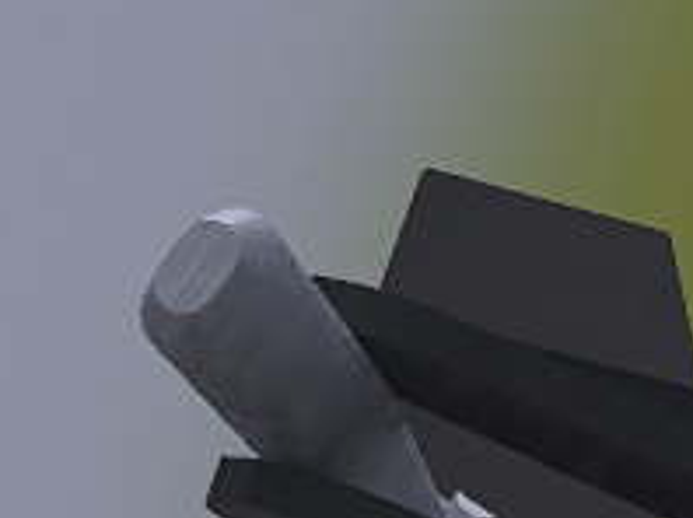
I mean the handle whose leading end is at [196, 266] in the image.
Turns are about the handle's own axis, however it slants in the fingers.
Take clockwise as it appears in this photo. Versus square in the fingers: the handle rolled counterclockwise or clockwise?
Clockwise
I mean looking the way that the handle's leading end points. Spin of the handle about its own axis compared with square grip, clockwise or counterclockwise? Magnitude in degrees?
Counterclockwise, 18.4 degrees
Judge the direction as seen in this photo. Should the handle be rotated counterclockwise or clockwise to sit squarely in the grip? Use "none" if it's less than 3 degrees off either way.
Counterclockwise
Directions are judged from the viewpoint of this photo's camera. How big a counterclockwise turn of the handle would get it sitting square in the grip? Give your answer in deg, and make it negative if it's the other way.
18.4
